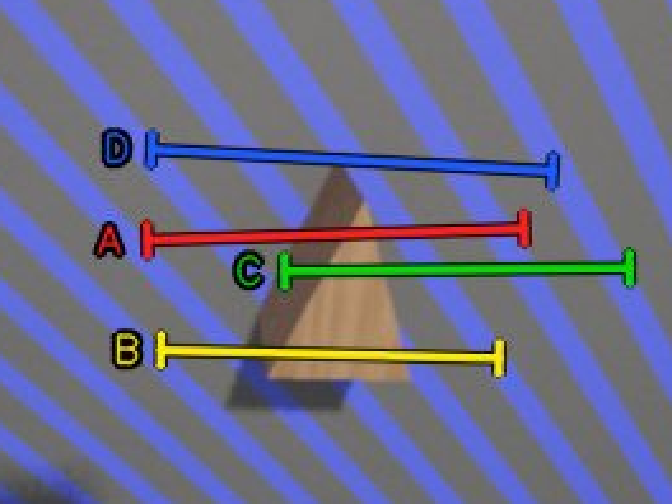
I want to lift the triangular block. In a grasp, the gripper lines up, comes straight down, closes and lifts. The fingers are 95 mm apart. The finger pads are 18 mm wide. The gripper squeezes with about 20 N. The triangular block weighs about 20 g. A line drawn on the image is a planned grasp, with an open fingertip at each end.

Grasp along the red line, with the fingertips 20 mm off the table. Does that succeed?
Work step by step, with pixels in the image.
Open fingertips: [147, 240] and [524, 228]
Way in: clear.
The fingers overlap it by 19 mm from their tips.
Width at the pads: 17 mm
Once gripped, the pads press on it about 20° from head-on.
Weight: about 20 g
Center of mass: [334, 292], 15 mm horizontally from the middle of where it's gripped
The pads can hold that.
Answer: Yes
